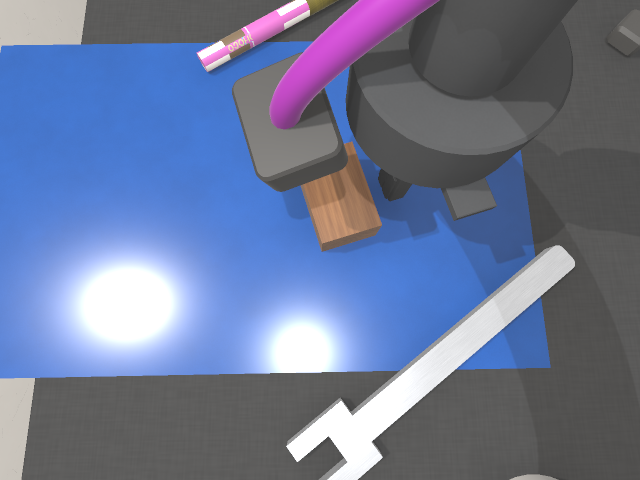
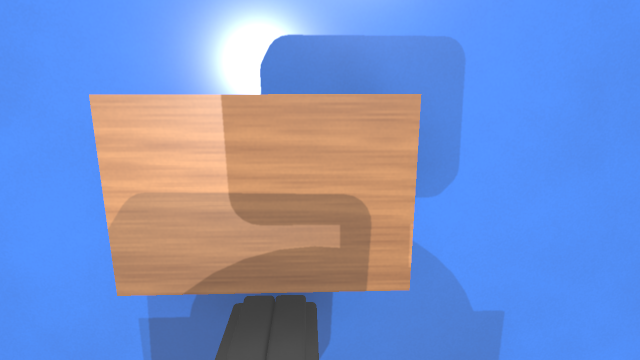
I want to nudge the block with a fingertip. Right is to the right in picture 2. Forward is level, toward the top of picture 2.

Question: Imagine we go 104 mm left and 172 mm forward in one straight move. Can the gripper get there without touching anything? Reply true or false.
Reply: false
